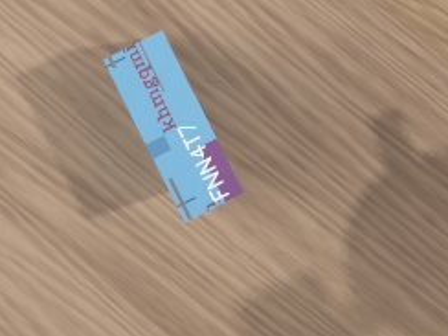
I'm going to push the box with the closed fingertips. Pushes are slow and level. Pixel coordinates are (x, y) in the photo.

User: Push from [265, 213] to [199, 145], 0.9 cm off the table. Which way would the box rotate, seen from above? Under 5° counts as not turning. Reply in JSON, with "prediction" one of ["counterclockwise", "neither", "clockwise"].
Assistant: {"prediction": "neither"}
